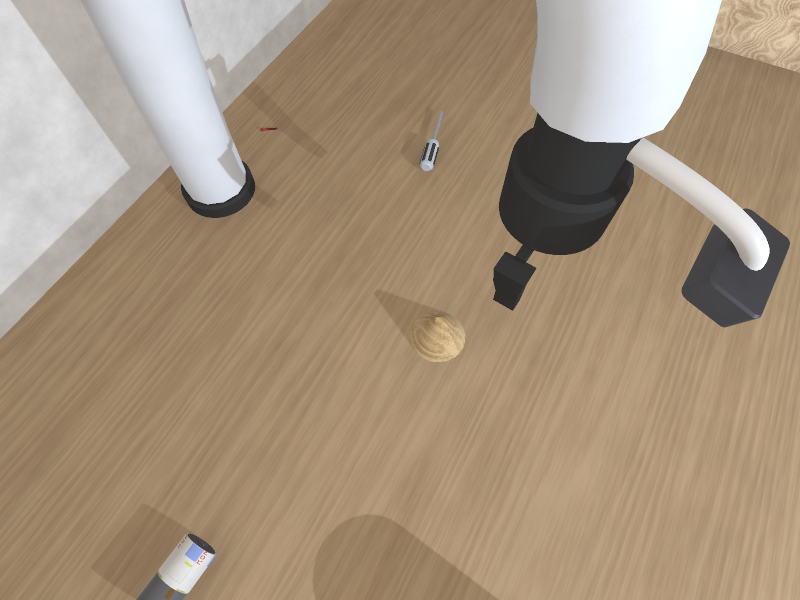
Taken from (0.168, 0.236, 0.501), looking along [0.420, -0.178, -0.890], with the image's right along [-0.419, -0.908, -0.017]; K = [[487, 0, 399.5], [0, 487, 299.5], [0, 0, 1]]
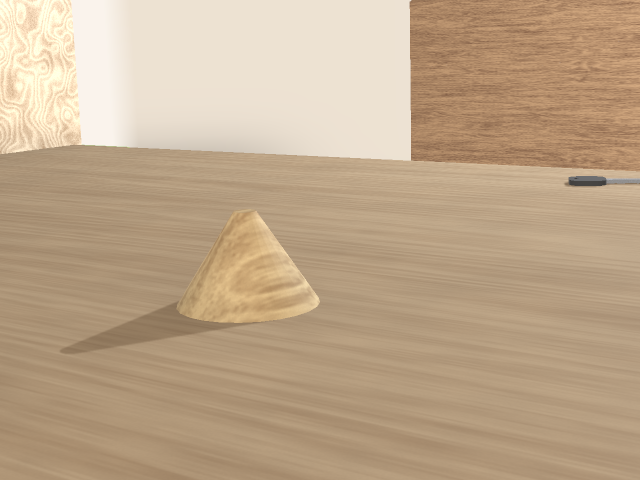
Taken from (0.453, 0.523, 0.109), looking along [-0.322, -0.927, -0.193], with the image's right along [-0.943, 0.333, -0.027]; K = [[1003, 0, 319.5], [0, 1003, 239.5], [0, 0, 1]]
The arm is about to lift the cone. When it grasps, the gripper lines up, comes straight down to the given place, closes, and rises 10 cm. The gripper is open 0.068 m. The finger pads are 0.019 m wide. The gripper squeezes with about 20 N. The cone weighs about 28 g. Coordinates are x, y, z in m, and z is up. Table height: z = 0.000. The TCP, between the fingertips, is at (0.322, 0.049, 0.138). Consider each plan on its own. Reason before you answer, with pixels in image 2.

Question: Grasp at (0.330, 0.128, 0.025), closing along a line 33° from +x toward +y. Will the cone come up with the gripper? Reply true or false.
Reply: Open fingertips: (233, 263) and (336, 234)
Their height above the table: 0.025 m
Way in: clear.
The fingers overlap it by 0.010 m from their tips.
They meet a corner or a slope.
That's too steep for friction to hold.
Answer: false

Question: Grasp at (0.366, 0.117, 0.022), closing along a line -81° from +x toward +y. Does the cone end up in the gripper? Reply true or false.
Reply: Open fingertips: (170, 245) and (232, 273)
Their height above the table: 0.022 m
Way in: clear.
The fingers overlap it by 0.010 m from their tips.
They meet a corner or a slope.
That's too steep for friction to hold.
Answer: false
